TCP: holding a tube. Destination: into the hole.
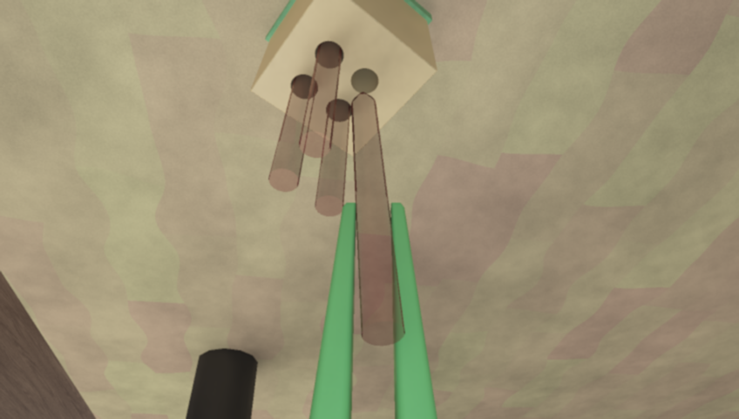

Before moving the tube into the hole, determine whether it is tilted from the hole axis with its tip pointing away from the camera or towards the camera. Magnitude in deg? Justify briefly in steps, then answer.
If it were straight, the tube would be seen about 29° from end-on
It's seen about 28° from end-on
Its rear end leans 29 - 28 = 1° towards the camera, so its tip points away from the camera
So: 1 degree away

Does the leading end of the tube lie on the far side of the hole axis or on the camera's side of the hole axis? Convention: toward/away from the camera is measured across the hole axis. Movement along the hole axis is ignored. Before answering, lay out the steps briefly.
Tip at [362, 94], hole at [364, 81]
Gap along the axis ≈ 8.1 mm
Pushed straight in, it lands at [363, 83]
Its miss has a component of 2.2 px away from the camera
Scale that way ≈ 2.49 px/mm
Offset = 2.2 / 2.49 = 0.9 mm
So: far side

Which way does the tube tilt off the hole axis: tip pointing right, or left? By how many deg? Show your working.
Tip at [362, 94]
50 mm back along its center line: [370, 182]
If it were straight, that would be at [359, 186]
The difference has a component of 10.4 px right
At about 3.61 px/mm, that's 10.4 / 3.61 = 2.9 mm
Its rear end leans asin(2.9 / 50) = 3° that way, so its tip points left
So: 3 degrees left
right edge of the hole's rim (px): [378, 81]
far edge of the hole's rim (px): [364, 93]
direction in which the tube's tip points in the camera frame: [-0.05, -0.67, 0.74]
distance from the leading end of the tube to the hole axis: 1.1 mm
